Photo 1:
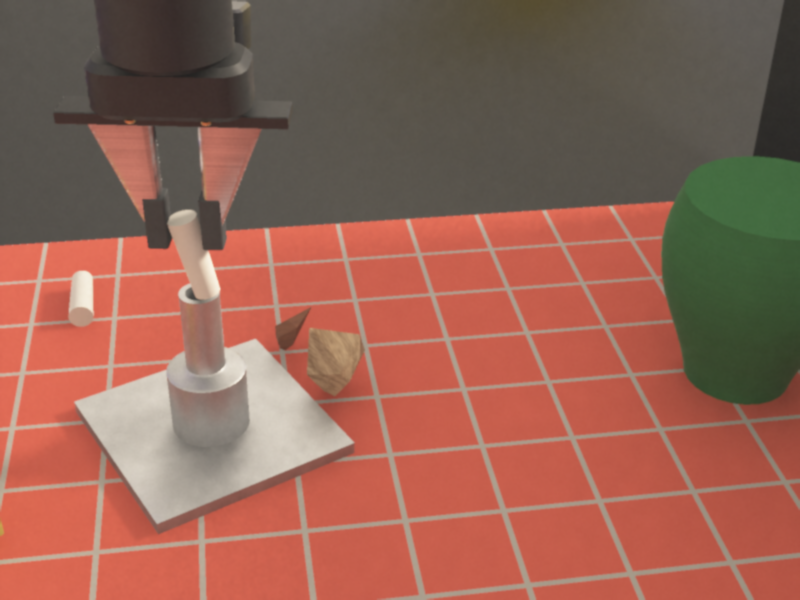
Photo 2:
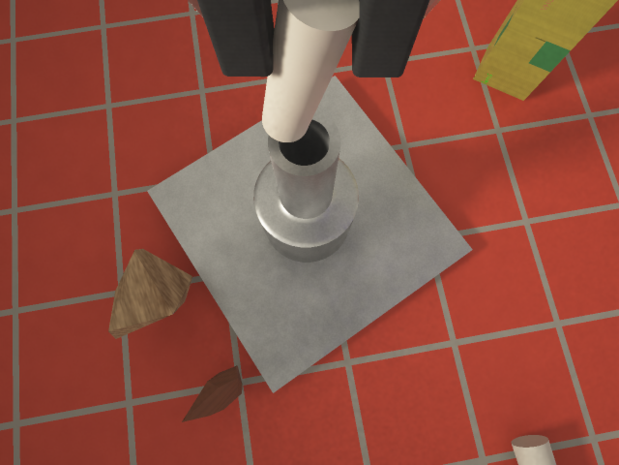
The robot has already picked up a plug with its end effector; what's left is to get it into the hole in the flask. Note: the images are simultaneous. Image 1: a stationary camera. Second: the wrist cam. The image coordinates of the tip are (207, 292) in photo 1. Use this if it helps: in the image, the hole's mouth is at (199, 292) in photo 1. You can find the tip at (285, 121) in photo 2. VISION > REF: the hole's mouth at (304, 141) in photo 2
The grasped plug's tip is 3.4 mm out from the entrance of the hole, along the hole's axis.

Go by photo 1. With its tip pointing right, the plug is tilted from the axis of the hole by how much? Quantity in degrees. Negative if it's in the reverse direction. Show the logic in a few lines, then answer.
Tip at (207, 292)
30 mm back along its center line: (189, 242)
If it were straight, that would be at (202, 240)
The difference has a component of 12.9 px left
At about 2.08 px/mm, that's 12.9 / 2.08 = 6.2 mm
Its top leans asin(6.2 / 30) = 12° that way, so its tip points right
Answer: 12

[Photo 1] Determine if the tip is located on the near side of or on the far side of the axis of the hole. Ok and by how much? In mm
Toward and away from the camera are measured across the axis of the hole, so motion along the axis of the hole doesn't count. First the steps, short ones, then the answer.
Photo 1: tip at (207, 292), hole at (199, 292)
Photo 2: tip at (285, 121), hole at (304, 141)
Let g be the gap along the axis, d the offset away from photo 1's camera, and s the offset to the right in photo 1
s ≈ 4.2 mm
In photo 1 it looks -0.1 mm out along the axis: 0.84 g + 0.54 d = -0.1
In photo 2 it looks 5.6 mm out along the axis: 0.44 g - 0.89 d - 0.15 s = 5.6
Solving: g = 3.3 mm, d = -5.4 mm
Answer: 5.4 mm to the near side

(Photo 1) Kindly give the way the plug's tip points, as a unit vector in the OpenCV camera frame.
[0.19, 0.81, 0.55]

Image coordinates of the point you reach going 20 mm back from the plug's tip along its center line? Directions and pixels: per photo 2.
(298, 77)

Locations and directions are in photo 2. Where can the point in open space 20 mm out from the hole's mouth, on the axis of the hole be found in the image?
(303, 103)

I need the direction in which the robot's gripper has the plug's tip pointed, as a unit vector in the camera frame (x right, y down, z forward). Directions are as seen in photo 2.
[-0.21, 0.24, 0.95]

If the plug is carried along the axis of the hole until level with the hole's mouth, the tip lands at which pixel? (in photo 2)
(285, 127)

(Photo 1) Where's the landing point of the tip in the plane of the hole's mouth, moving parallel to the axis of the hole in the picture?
(208, 297)
